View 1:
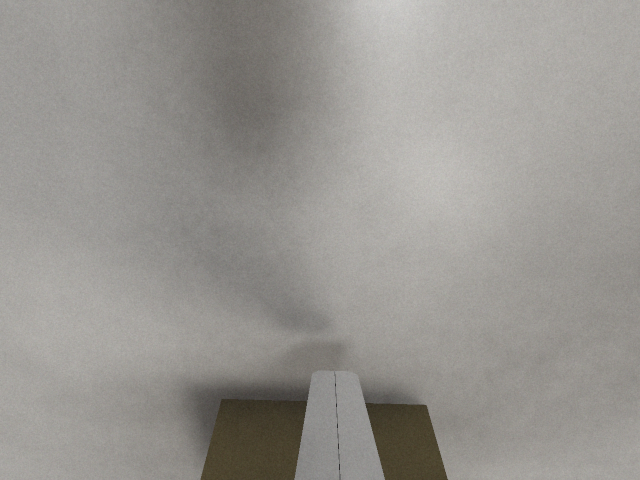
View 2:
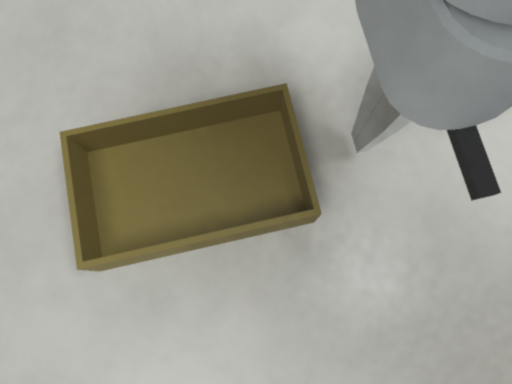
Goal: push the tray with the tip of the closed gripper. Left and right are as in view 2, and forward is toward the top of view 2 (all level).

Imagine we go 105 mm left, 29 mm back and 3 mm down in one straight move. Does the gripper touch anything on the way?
Yes
